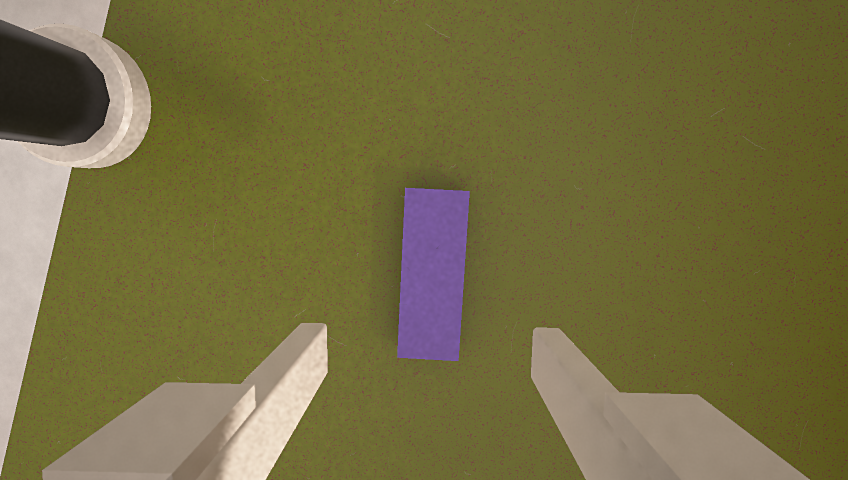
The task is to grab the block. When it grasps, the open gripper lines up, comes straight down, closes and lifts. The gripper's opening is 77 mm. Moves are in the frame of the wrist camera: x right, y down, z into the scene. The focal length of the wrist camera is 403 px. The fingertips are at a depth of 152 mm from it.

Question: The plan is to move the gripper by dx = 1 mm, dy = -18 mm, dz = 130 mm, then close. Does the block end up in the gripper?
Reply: Yes.
